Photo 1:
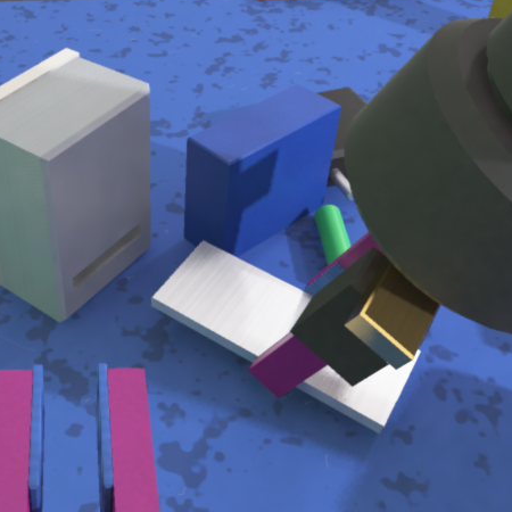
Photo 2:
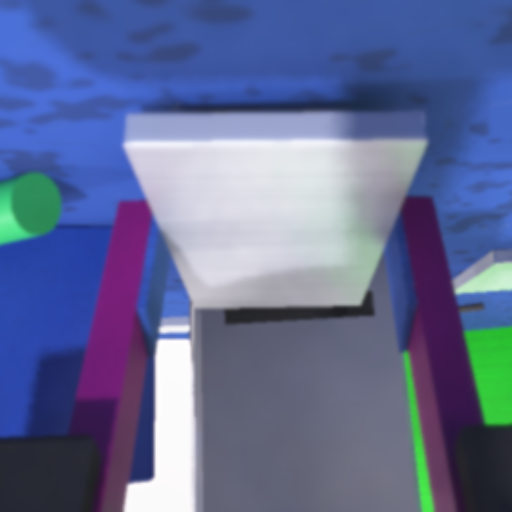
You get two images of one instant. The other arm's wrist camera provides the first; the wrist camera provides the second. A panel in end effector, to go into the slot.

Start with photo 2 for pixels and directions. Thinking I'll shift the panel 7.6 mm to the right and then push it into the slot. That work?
Not yet. Swing the panel's rear end 6.5° to the right and 7.1° toward the bottom of the picture, pivoting on its tip. Turn it 3.1° anticlockwise, as seen from its rear end. Then make that move, and guide it straight in.
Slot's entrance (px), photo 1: (108, 255)
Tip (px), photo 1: (177, 271)
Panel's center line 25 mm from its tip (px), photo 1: (247, 308)
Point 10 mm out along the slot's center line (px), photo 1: (132, 268)
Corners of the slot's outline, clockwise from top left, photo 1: (72, 278), (140, 221), (141, 234), (74, 291)
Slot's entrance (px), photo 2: (300, 306)
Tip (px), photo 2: (277, 297)
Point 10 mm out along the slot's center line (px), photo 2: (306, 301)
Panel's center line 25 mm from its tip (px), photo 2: (277, 260)
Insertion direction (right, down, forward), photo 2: [-0.14, 0.40, 0.91]
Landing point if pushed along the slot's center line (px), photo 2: (266, 309)
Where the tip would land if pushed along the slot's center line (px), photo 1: (123, 243)
